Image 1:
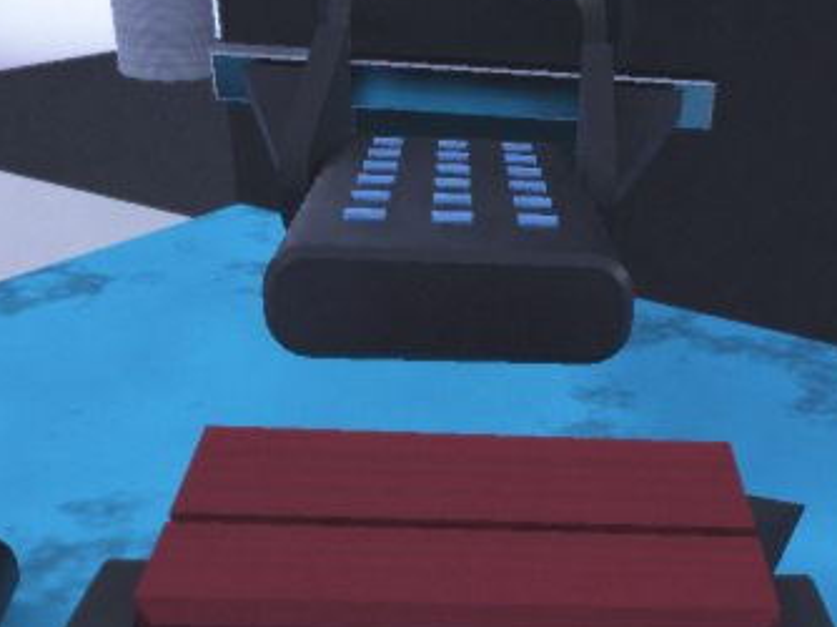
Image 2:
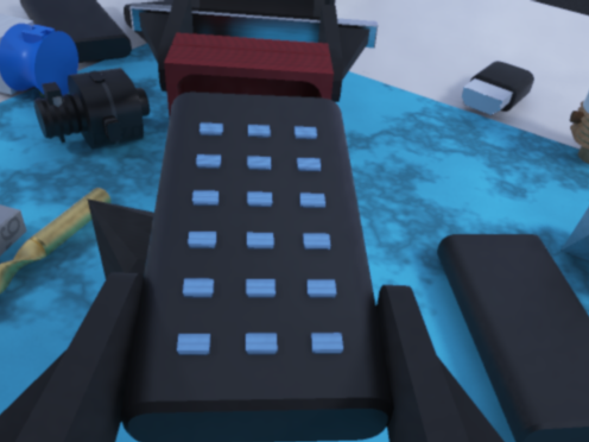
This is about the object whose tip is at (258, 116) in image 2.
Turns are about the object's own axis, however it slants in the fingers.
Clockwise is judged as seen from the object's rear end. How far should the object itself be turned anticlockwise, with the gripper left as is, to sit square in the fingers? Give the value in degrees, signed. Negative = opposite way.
0

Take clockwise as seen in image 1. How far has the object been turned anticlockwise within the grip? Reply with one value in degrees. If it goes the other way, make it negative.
0

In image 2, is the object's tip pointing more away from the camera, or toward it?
away
